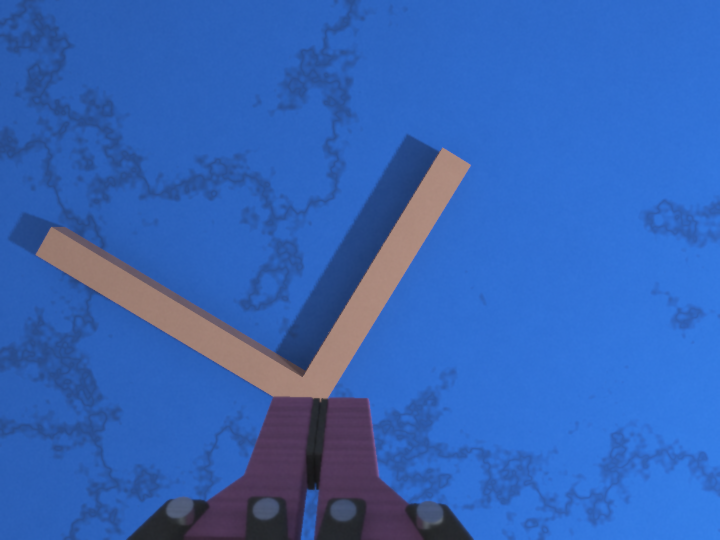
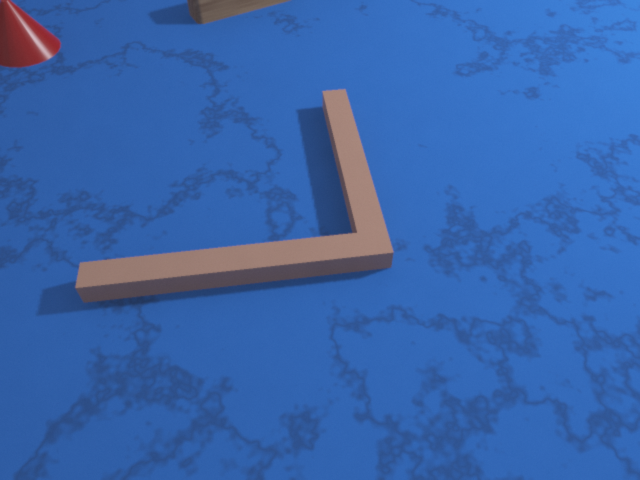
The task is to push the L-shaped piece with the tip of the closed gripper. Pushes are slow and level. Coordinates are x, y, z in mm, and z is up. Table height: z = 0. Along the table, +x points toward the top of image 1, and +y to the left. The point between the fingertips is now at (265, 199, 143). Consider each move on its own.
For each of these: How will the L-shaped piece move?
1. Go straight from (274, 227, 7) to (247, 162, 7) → It slides along with almost no turn.
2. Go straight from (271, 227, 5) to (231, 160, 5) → It slides along with almost no turn.
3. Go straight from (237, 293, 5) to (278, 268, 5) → It slides, and turns clockwise by about 10° (seen from above).
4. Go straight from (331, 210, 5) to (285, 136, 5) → It slides, and turns clockwise by about 30° (seen from above).
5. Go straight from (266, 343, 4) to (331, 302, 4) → It slides, and turns clockwise by about 25° (seen from above).
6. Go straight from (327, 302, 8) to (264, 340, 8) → It slides, and turns counterclockwise by about 20° (seen from above).
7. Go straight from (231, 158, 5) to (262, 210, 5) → It slides along with almost no turn.
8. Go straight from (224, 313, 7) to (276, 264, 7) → It slides, and turns clockwise by about 10° (seen from above).
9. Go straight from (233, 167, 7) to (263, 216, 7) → It slides along with almost no turn.
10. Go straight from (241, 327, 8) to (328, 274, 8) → It slides, and turns clockwise by about 35° (seen from above).
